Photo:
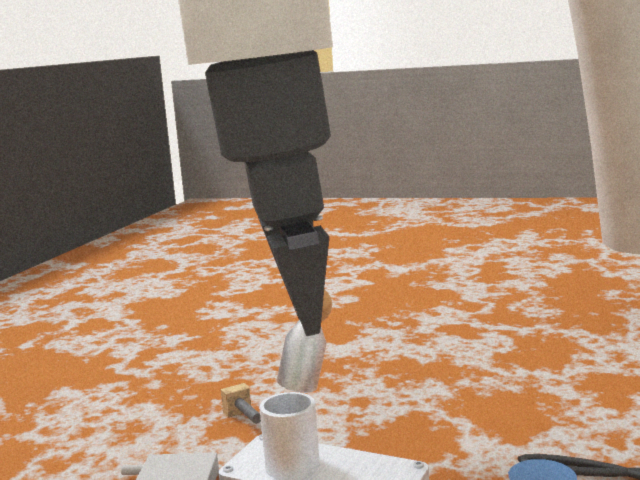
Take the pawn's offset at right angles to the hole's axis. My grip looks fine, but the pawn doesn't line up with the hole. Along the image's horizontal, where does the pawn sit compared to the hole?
To the right of it.
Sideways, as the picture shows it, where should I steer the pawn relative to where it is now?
Further left
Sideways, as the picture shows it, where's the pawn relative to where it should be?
Too far right
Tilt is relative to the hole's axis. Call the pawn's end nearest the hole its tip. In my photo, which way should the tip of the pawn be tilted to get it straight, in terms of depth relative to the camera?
Away from the camera
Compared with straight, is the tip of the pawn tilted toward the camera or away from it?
The tip is tilted 3° toward the camera.
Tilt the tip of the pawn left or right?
Right
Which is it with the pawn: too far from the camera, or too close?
Too close to the camera, 5.2 mm.
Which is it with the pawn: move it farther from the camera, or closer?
Move it farther from the camera, 5.2 mm.
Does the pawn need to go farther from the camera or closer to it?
Farther from the camera, by 5.2 mm.
